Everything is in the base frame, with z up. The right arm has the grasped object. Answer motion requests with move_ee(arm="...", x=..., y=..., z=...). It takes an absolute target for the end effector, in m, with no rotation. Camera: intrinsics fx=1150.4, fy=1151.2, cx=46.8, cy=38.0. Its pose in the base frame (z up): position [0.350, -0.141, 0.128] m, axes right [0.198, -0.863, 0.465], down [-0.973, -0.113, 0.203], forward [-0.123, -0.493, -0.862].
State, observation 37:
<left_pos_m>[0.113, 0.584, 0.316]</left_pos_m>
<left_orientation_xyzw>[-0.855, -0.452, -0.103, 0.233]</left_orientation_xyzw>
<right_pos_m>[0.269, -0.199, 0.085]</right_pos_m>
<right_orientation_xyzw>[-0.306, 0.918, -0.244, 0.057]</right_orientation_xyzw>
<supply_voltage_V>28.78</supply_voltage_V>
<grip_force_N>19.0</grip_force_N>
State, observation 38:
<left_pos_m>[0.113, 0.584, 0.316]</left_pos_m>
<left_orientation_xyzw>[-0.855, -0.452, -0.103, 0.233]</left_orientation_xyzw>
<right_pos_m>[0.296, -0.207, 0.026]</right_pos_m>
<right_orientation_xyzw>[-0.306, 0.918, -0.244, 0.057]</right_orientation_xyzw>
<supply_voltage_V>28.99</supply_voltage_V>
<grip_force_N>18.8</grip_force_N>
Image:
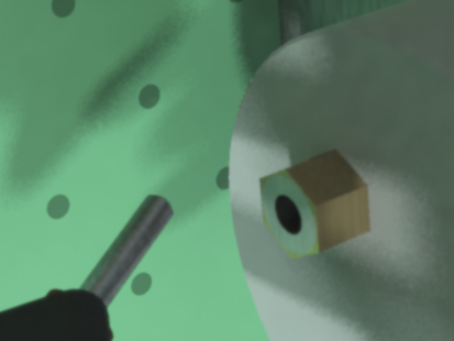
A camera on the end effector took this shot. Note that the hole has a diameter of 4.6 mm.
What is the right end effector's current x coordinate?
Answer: 0.296 m
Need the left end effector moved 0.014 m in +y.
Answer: move_ee(arm="left", x=0.113, y=0.598, z=0.316)
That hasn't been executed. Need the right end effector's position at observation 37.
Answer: [0.269, -0.199, 0.085]
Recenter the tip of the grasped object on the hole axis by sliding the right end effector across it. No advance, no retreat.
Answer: move_ee(arm="right", x=0.300, y=-0.206, z=0.045)
